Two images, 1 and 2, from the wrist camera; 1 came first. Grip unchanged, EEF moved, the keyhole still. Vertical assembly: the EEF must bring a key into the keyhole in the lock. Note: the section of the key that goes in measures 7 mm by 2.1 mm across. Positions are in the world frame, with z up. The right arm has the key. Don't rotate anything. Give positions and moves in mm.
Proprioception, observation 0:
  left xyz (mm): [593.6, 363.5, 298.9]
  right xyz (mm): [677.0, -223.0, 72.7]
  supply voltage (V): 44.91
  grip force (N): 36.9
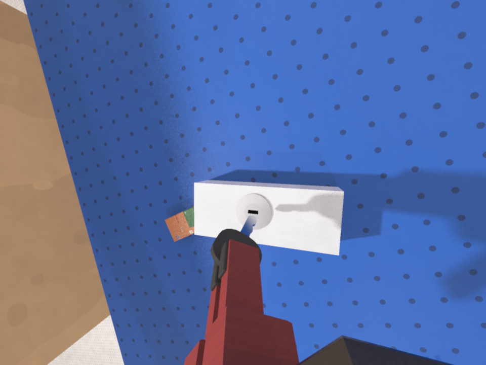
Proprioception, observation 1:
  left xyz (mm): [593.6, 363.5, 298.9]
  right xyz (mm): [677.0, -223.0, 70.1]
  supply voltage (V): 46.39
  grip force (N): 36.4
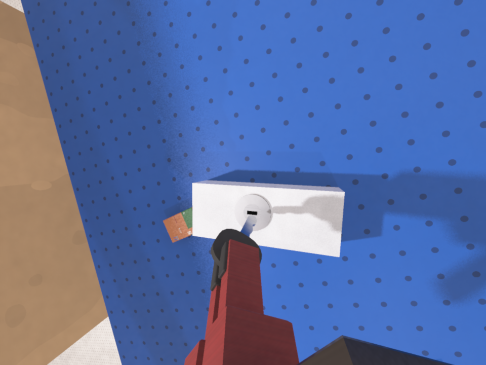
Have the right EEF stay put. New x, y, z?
[677.0, -223.0, 70.1]
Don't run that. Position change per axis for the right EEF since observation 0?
[0.0, 0.0, -2.6]
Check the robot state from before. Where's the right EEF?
[677.0, -223.0, 70.1]
